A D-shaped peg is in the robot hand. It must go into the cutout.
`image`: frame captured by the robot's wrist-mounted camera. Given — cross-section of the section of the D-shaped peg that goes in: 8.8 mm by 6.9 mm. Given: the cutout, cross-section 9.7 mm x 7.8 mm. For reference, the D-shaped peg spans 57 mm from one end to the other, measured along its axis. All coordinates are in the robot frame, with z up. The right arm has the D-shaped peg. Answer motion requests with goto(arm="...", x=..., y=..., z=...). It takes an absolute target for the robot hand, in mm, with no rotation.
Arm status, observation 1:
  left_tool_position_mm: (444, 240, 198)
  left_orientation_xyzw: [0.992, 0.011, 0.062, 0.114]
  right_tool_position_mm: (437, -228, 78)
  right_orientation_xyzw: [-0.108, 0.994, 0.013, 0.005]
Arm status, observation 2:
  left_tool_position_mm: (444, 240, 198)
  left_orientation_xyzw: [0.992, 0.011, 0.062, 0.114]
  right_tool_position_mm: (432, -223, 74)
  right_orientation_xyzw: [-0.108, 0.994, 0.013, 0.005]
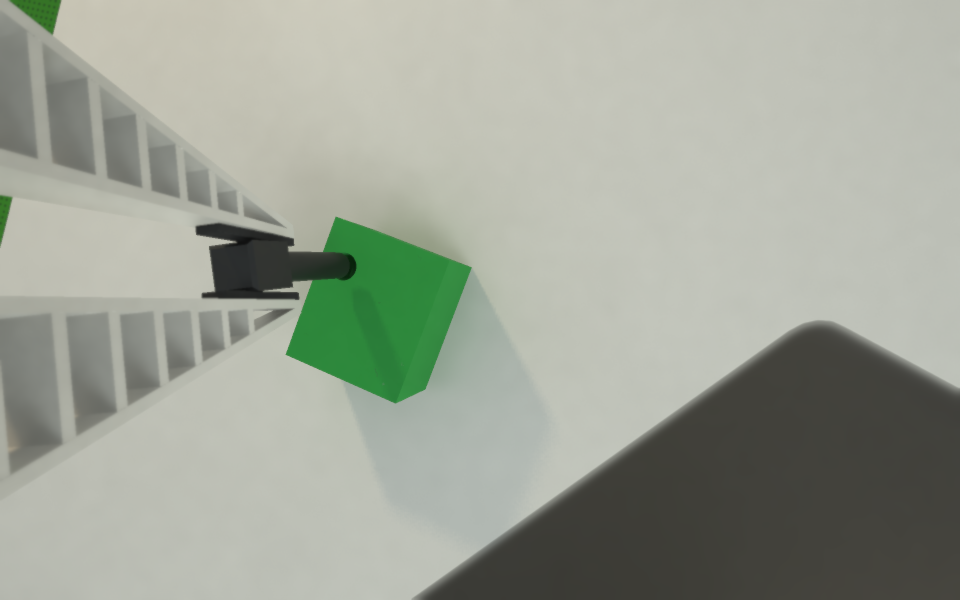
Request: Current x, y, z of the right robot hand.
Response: (432, -223, 74)

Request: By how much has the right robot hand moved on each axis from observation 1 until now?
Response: (-5, 5, -4)

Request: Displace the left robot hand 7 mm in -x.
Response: goto(arm="left", x=437, y=240, z=198)
